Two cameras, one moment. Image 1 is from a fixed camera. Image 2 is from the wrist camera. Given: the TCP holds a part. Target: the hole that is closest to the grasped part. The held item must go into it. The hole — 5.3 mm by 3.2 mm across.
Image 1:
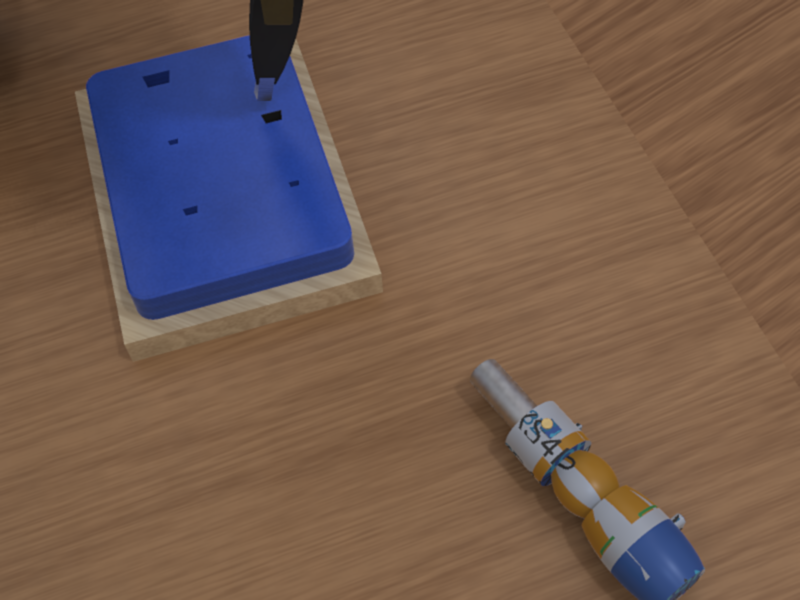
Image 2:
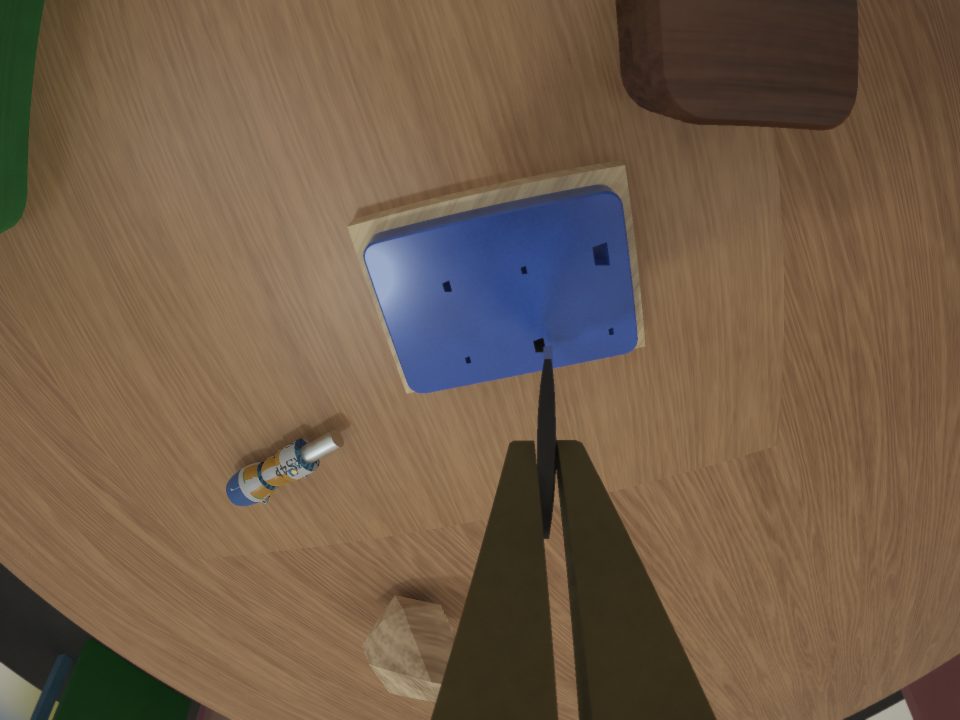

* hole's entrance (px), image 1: [272, 116]
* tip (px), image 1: [263, 97]
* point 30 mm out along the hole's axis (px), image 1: [255, 31]
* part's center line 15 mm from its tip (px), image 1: [268, 59]
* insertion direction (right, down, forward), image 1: [0.04, 0.54, 0.84]
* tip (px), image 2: [548, 350]
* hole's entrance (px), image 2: [539, 345]
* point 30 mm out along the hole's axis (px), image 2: [550, 401]
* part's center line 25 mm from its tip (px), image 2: [547, 412]
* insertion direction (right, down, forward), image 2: [0.00, -0.52, 0.85]
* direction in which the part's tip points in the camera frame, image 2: [0.10, -0.70, 0.71]
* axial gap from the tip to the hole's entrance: 5.3 mm
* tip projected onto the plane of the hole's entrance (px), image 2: [546, 341]
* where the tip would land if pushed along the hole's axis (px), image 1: [266, 111]
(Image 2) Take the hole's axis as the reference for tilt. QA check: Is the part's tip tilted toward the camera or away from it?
The tip is tilted 11.3° toward the camera.
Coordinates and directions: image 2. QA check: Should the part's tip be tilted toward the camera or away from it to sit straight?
The tip should be tilted 11.3° away from the camera.
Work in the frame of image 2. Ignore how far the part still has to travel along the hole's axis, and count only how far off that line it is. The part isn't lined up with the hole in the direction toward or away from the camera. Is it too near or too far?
Too near
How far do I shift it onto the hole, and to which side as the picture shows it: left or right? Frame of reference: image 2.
2.4 mm to the left
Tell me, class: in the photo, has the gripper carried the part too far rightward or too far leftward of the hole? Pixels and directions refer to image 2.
It has carried it too far rightward.
